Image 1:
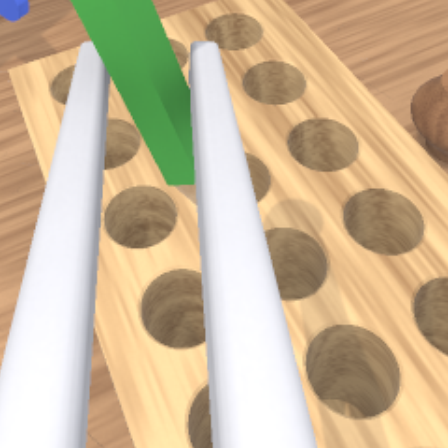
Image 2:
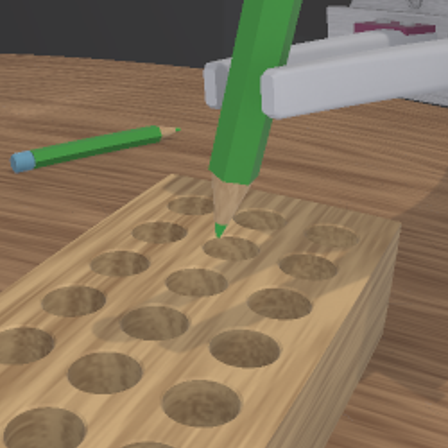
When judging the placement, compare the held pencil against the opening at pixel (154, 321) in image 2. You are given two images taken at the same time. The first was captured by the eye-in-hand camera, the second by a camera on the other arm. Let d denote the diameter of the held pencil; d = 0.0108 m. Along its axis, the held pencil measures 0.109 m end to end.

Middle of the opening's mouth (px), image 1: (286, 260)
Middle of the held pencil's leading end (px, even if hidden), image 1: (212, 215)
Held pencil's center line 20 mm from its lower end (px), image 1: (181, 148)
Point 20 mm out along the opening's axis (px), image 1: (289, 204)
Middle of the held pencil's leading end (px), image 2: (218, 236)
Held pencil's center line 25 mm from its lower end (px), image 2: (241, 137)
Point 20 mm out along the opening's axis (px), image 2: (154, 248)
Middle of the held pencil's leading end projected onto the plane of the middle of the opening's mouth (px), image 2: (213, 337)
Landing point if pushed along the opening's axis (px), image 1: (218, 290)
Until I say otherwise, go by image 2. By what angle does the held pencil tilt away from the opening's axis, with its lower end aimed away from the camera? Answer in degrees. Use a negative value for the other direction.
9
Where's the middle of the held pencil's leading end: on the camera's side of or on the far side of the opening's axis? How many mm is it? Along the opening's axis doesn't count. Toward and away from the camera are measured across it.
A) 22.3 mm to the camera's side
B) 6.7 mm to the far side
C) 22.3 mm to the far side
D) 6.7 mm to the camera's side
D
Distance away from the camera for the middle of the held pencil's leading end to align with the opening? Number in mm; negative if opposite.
6.7
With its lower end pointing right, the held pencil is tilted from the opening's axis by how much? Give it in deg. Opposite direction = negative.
-9
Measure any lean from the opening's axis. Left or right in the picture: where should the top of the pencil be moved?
Left
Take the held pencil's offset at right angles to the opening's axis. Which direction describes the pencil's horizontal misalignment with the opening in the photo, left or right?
Right
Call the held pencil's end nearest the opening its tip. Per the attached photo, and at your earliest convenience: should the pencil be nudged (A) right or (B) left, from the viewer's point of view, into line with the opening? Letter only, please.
B
